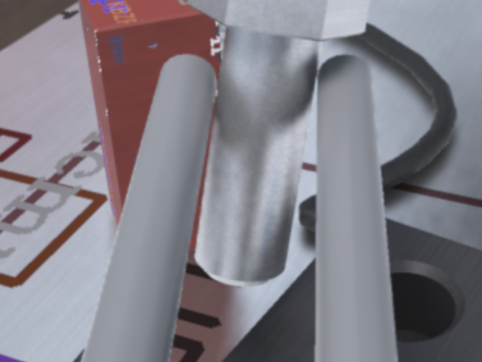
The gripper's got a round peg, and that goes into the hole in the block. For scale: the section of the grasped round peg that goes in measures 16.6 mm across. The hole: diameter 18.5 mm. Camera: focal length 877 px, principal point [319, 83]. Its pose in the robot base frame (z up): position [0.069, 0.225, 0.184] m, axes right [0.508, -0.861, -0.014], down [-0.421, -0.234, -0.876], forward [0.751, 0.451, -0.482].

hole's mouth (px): [406, 298]
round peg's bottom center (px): [239, 269]
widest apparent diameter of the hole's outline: 100 px
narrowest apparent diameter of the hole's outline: 69 px
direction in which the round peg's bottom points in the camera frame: [-0.16, 0.96, 0.24]
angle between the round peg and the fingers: 109.6 degrees
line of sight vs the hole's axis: 47.5 degrees
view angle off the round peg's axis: 63.4 degrees
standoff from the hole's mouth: 6.8 mm
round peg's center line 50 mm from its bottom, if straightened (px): [220, 19]
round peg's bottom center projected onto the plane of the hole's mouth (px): [241, 297]
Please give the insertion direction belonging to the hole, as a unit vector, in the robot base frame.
[0.00, 0.00, -1.00]
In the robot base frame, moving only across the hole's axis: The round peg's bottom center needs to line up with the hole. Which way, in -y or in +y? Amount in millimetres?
-y, 26.7 mm
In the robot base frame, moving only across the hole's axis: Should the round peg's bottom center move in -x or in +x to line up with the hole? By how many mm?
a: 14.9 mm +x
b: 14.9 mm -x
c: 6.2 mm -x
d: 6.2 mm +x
a
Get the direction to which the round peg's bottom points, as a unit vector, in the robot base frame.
[-0.30, 0.02, -0.95]
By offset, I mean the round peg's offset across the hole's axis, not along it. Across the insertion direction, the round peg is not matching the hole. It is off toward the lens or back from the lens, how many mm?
Back from the lens, 1.0 mm.
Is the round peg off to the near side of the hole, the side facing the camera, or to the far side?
far
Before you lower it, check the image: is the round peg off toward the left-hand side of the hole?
Yes
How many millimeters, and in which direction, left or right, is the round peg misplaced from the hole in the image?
30.6 mm, left
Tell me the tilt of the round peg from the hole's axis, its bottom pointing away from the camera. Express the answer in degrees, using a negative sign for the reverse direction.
-14.6
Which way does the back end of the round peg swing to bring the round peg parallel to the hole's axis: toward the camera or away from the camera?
toward
